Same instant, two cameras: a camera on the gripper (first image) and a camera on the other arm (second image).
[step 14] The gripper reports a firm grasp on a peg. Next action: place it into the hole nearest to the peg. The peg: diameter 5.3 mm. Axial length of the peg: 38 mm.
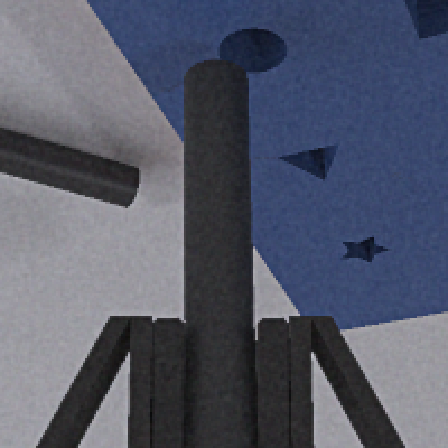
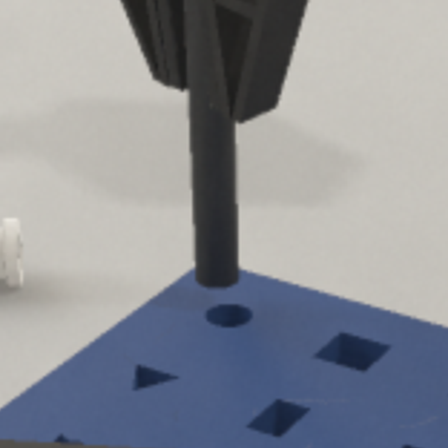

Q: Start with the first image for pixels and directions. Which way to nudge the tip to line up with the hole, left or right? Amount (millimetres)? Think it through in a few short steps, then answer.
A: Tip at [216, 79], hole at [252, 51]
Gap along the axis ≈ 3.5 mm
Pushed straight in, it lands at [216, 46]
Its miss has a component of 36.7 px left
Scale that way ≈ 11.93 px/mm
Offset = 36.7 / 11.93 = 3.1 mm
So: 3.1 mm right
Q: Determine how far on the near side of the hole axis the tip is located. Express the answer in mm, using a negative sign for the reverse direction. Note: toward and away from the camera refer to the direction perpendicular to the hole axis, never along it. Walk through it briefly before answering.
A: The first image: tip at [216, 79], hole at [252, 51]
The second image: tip at [217, 278], hole at [229, 315]
Let g be the gap along the axis, d the offset away from the first image's camera, and s the offset to the right in the first image
s ≈ -3.1 mm
In the first image it looks 2.2 mm out along the axis: 0.77 g + 0.63 d + 0.01 s = 2.2
In the second image it looks 4.5 mm out along the axis: 0.88 g - 0.29 d - 0.38 s = 4.5
Solving: g = 3.5 mm, d = -0.8 mm
So: 0.8
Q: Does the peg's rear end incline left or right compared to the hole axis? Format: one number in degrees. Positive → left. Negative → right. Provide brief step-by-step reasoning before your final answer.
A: Tip at [216, 79]
30 mm back along its center line: [220, 411]
If it were straight, that would be at [215, 408]
The difference has a component of 5.2 px right
At about 13.72 px/mm, that's 5.2 / 13.72 = 0.4 mm
Its rear end leans asin(0.4 / 30) = 1° that way, so its tip points left
So: -1
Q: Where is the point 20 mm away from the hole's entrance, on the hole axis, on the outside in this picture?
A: [255, 254]
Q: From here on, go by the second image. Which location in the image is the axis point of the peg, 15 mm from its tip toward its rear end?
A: [213, 162]
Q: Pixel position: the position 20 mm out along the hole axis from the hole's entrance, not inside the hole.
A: [225, 159]
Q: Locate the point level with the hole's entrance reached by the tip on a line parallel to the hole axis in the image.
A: [217, 304]
